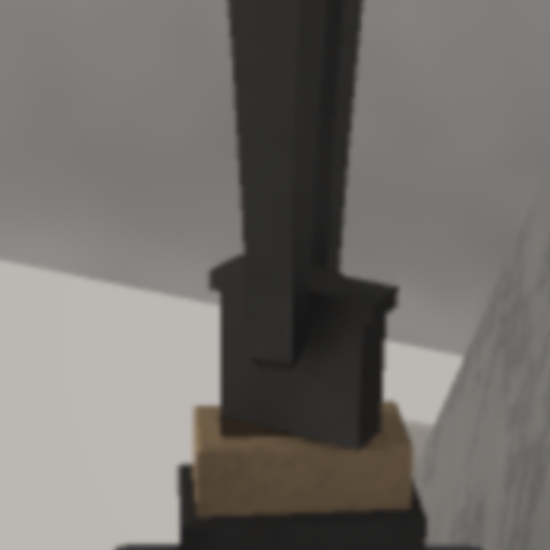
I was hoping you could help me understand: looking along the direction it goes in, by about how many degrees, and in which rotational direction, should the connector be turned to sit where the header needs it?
34° counterclockwise
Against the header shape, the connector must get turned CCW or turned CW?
CCW
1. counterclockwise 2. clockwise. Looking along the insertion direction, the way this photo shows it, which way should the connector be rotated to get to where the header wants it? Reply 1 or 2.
1
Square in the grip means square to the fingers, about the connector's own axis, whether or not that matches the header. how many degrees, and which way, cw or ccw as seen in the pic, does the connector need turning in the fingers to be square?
15° ccw
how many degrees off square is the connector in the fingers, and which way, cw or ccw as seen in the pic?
15° cw
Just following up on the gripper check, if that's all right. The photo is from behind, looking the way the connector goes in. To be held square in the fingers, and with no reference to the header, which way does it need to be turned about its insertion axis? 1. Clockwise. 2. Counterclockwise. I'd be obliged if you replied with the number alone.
2
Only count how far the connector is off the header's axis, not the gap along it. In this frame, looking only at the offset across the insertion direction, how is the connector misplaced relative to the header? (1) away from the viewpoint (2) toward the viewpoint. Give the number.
2
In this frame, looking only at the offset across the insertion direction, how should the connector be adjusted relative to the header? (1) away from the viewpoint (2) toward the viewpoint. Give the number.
1
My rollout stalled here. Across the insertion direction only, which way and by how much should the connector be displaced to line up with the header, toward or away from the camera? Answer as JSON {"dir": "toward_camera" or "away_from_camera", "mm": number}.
{"dir": "away_from_camera", "mm": 1.7}
